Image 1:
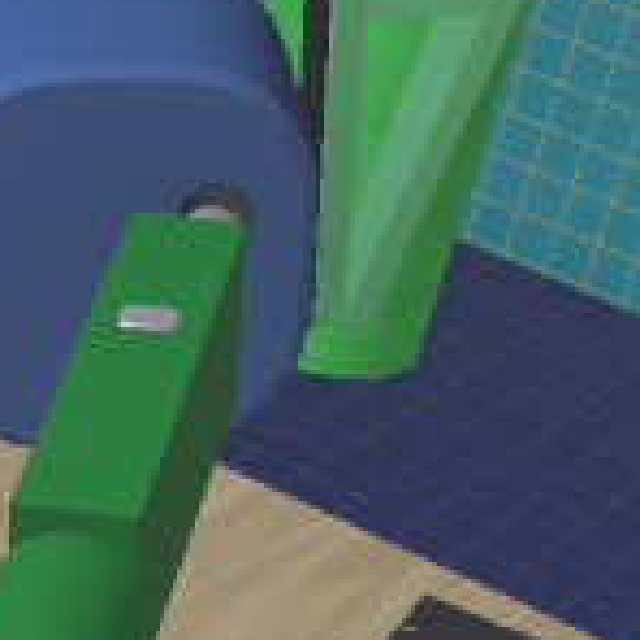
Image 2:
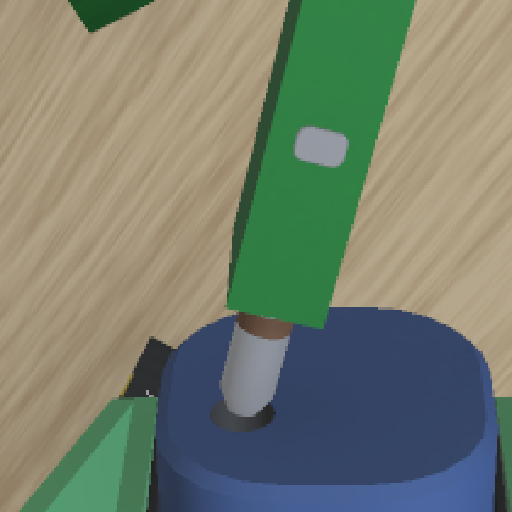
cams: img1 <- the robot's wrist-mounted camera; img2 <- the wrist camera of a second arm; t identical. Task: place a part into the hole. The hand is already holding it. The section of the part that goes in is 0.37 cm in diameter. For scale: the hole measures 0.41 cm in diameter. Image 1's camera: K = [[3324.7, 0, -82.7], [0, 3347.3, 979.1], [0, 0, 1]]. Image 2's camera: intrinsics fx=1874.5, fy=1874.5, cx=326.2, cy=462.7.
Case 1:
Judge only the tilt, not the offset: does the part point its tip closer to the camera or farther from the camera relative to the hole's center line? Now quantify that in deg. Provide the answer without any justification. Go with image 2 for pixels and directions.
farther, 0.1 degrees
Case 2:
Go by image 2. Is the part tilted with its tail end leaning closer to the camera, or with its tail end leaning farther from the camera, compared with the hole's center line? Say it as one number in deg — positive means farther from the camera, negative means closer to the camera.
-0.1
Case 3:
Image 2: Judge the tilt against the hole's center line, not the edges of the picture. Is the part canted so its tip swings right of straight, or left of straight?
Left
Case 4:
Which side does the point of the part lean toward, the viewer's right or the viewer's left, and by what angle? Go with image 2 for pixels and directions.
The viewer's left, 13.9°
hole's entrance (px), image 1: x=216, y=219
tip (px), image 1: x=216, y=224
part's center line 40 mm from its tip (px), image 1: x=77, y=592
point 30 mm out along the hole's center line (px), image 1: x=261, y=483
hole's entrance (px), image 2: x=242, y=413
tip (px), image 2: x=242, y=407
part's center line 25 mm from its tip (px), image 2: x=331, y=68
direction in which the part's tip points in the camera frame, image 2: [-0.24, 0.80, 0.54]
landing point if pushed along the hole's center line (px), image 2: x=242, y=412
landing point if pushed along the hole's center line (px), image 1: x=216, y=221
